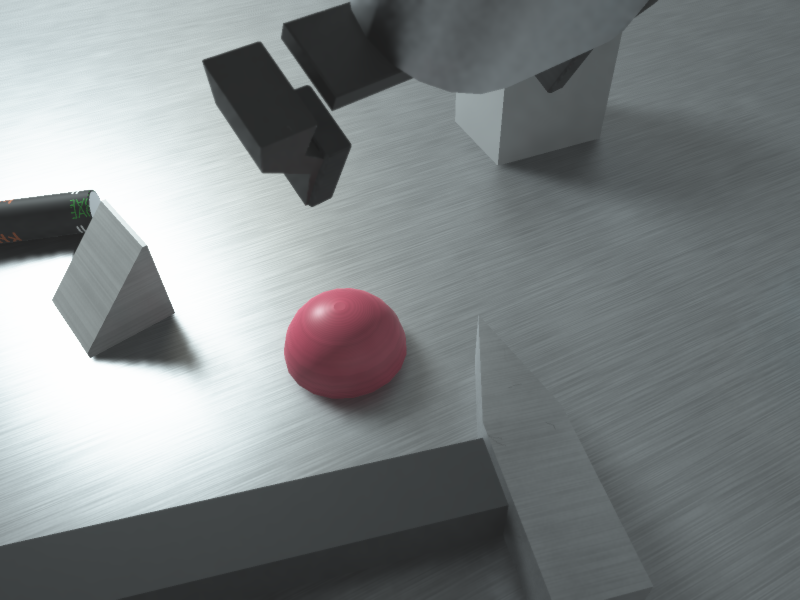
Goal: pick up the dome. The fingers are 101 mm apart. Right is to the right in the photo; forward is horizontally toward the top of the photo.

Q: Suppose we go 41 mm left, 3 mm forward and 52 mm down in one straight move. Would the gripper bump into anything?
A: No
